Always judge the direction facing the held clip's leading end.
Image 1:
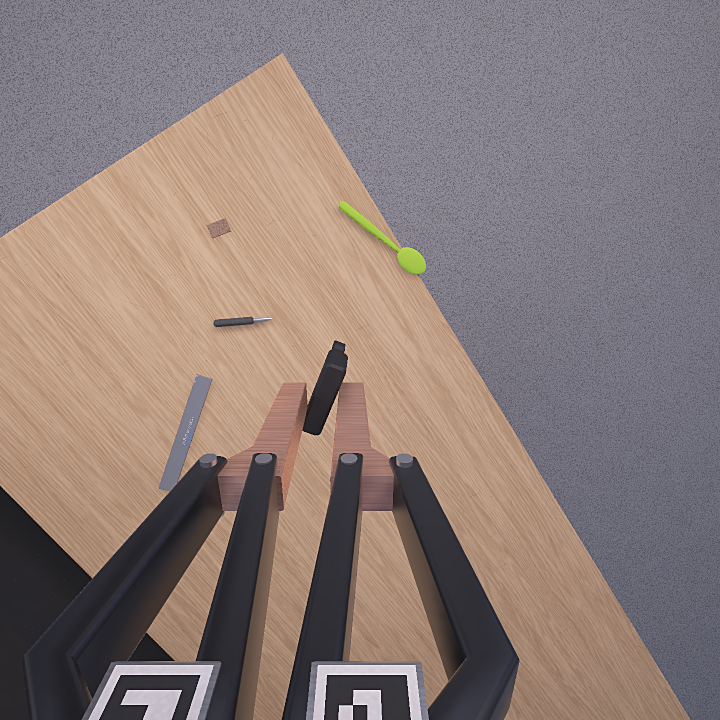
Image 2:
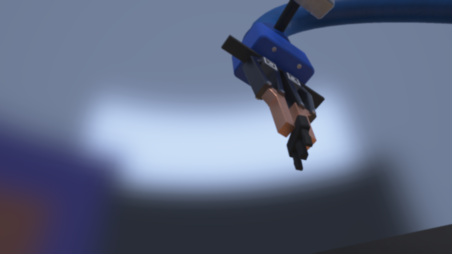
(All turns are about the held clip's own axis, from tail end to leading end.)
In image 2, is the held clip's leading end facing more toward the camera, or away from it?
Toward
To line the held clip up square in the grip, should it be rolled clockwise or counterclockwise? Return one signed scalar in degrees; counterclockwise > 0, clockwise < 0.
-22
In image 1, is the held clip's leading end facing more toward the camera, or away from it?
Away
